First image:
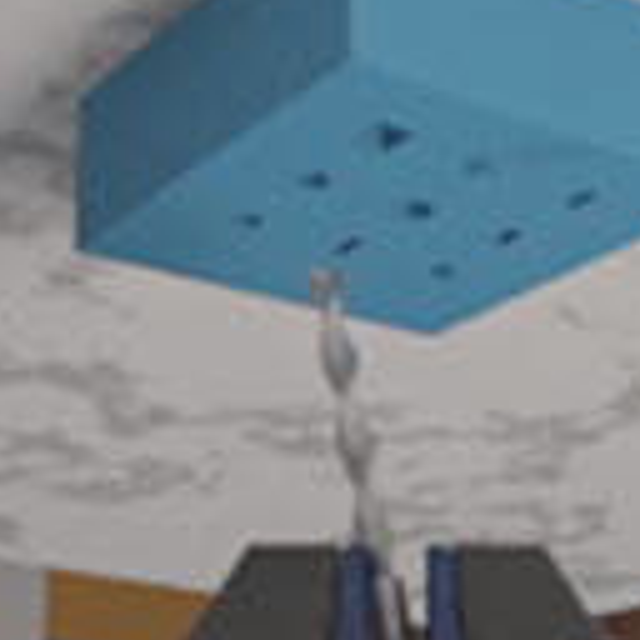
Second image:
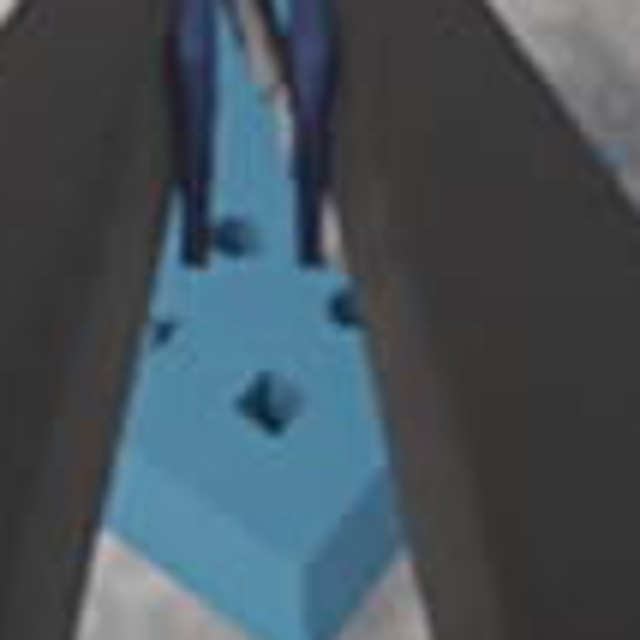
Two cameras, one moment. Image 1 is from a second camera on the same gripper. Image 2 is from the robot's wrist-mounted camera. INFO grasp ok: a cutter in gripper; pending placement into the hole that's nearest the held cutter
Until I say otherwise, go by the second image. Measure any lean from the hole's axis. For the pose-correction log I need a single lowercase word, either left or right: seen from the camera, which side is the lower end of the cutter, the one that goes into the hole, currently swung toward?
right

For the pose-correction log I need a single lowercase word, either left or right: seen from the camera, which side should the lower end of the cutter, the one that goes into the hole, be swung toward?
left

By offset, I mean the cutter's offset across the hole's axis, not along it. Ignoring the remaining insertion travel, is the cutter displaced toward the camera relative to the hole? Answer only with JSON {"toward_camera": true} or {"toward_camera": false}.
{"toward_camera": true}

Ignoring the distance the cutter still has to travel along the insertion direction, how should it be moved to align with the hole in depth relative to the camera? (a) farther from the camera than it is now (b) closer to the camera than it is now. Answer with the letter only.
a

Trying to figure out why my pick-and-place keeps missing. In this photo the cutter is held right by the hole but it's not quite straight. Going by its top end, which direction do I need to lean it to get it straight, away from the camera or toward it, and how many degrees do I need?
Away from the camera, 8°

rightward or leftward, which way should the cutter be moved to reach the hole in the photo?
rightward

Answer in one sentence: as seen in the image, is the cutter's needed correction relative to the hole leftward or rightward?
Its needed correction is rightward.
